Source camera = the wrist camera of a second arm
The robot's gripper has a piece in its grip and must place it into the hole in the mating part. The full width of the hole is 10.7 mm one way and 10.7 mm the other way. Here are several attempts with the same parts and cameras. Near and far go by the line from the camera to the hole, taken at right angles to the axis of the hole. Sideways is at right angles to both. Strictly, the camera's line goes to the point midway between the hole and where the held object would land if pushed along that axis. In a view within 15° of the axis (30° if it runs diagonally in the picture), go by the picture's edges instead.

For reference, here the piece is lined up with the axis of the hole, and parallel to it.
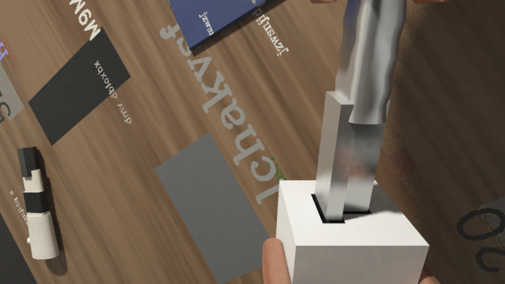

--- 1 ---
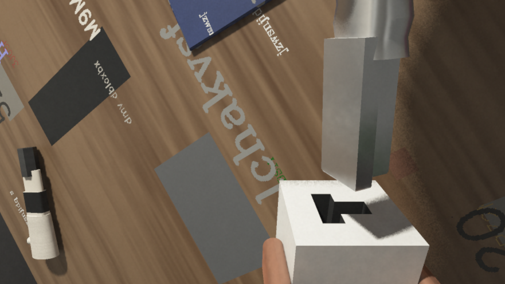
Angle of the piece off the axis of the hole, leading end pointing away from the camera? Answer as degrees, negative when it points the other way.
-1
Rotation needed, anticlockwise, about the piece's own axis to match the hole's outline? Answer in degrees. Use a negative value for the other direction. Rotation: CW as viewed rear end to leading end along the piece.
-19
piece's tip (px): (359, 175)
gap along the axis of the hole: 10.8 mm

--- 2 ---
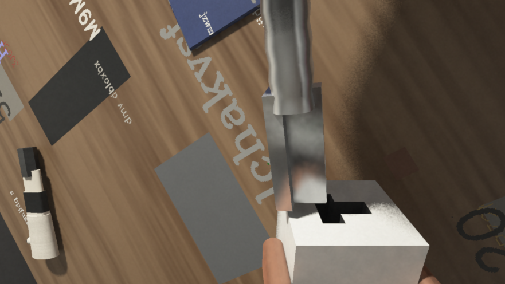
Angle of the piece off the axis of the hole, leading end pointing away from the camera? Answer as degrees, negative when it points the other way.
3
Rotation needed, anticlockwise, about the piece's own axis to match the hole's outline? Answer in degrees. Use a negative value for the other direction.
16
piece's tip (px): (302, 198)
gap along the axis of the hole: 2.3 mm

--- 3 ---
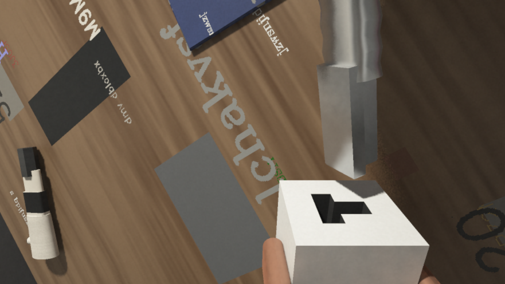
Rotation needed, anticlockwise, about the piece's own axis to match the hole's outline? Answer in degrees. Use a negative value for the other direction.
-23
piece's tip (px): (355, 164)
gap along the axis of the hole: 5.7 mm

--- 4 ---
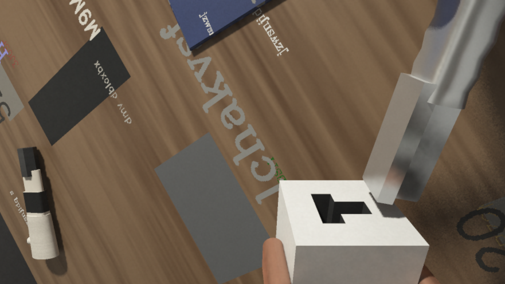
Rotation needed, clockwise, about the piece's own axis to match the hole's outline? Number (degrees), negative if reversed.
-4
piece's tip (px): (391, 194)
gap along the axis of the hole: 3.2 mm

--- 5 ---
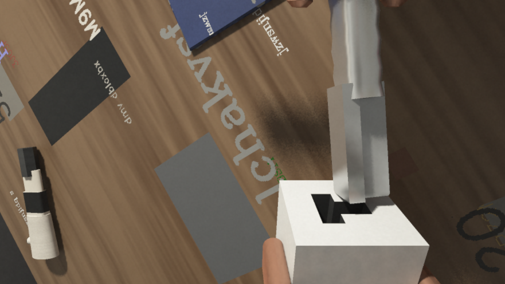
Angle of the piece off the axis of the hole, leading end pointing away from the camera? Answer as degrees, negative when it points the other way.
-14
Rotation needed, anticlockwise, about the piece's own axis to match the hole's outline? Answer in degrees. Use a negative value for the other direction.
-2
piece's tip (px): (363, 195)
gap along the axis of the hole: 1.9 mm

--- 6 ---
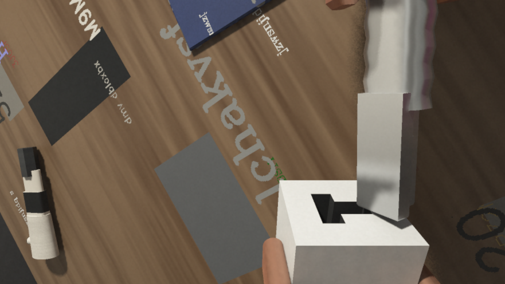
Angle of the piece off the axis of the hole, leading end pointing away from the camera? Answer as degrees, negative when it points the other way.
-8
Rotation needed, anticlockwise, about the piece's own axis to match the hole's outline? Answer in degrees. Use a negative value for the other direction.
-28
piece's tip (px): (391, 207)
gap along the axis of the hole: 1.0 mm

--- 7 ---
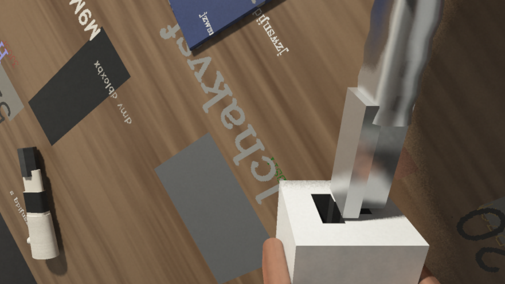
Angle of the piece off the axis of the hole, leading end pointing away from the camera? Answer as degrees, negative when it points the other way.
5
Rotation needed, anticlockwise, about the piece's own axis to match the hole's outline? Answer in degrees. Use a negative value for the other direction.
0
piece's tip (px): (358, 203)
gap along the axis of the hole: 1.1 mm
